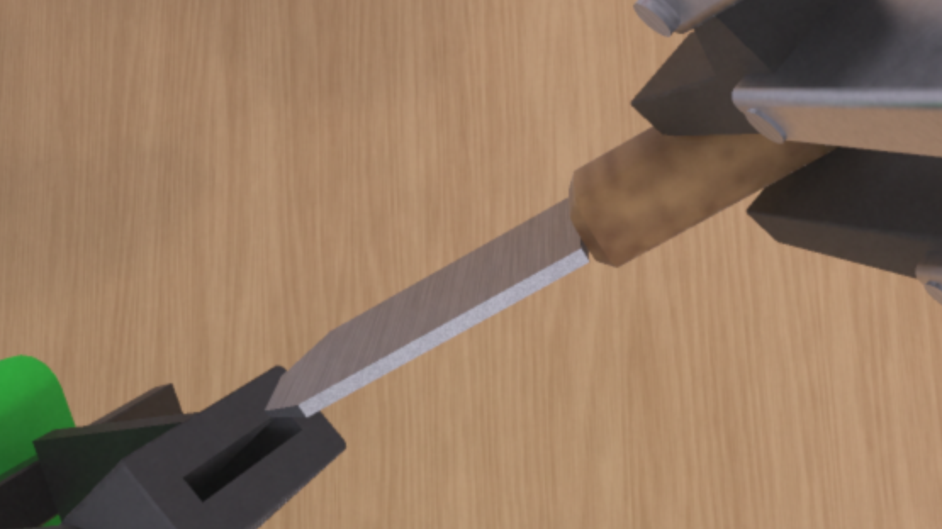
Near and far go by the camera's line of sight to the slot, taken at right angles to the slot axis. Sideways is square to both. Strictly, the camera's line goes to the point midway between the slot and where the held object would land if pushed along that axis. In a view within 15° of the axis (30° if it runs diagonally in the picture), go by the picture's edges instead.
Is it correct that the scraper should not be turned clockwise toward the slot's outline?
No
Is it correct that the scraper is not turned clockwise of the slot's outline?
Yes
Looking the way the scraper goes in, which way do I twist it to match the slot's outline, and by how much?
Clockwise, 17°
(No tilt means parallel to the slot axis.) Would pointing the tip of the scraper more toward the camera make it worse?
Yes
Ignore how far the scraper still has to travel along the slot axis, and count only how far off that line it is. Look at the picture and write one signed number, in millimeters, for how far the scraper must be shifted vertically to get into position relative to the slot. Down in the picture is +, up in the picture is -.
+3.1 mm
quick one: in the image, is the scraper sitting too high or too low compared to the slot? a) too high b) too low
a
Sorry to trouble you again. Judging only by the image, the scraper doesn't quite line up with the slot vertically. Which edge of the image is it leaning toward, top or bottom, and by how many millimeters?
Top, 3.1 mm
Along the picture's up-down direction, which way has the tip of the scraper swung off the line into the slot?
Upward
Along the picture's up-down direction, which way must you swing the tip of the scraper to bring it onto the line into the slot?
Downward
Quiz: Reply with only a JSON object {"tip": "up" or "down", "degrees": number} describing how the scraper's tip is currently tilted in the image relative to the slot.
{"tip": "up", "degrees": 14}
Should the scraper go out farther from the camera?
No
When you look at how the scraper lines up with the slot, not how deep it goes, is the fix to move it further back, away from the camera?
No
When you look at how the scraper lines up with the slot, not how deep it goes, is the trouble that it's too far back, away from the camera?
Yes
